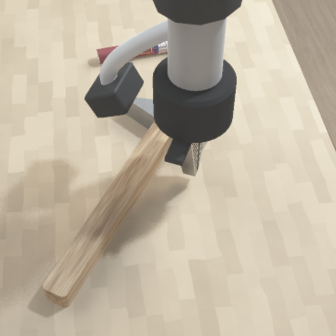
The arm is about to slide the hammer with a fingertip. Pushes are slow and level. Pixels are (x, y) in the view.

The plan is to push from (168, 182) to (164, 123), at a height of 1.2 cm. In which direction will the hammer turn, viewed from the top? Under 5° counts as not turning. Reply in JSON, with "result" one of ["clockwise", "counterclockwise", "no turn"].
{"result": "clockwise"}
